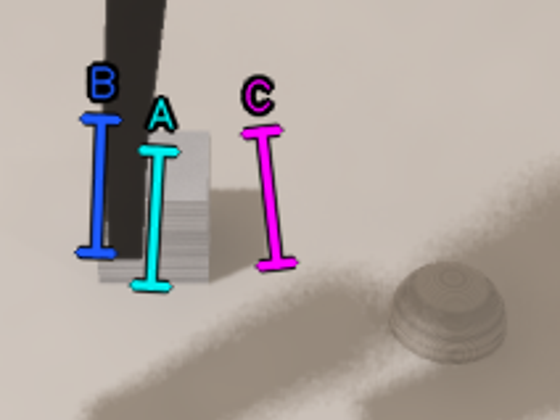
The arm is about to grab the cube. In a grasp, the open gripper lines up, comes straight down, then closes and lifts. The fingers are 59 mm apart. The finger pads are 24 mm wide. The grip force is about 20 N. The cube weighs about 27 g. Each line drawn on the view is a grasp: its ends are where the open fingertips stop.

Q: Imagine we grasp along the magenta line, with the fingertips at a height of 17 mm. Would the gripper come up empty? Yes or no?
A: Yes
